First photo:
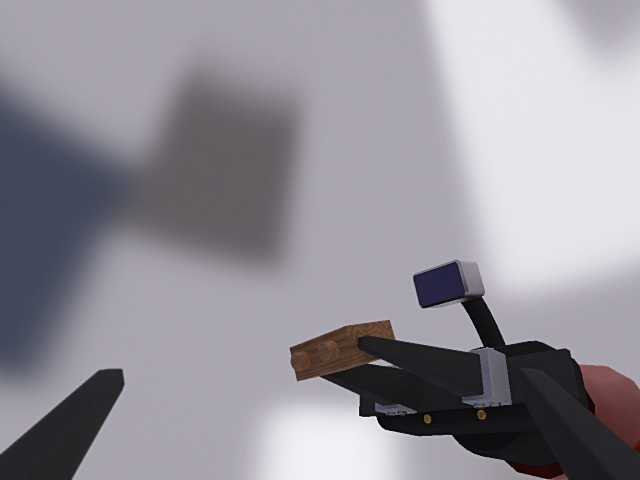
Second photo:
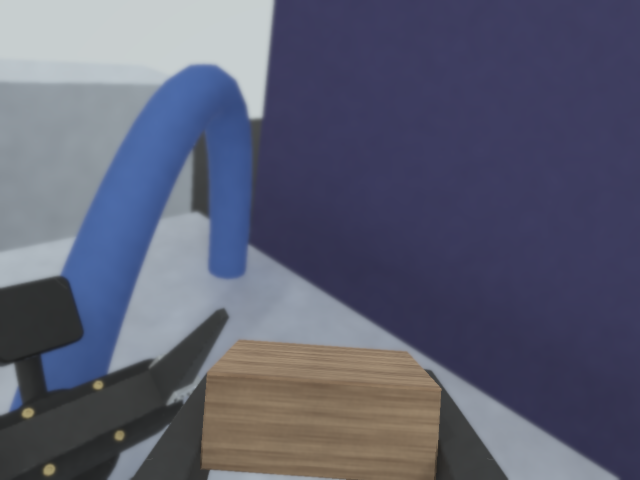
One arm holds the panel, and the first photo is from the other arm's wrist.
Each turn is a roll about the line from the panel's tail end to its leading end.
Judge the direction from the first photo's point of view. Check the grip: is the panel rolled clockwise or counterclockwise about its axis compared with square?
counterclockwise
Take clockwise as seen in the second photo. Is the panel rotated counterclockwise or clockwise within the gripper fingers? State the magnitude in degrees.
clockwise, 4°
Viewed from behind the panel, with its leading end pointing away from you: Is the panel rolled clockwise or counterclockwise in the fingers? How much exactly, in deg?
clockwise, 4°
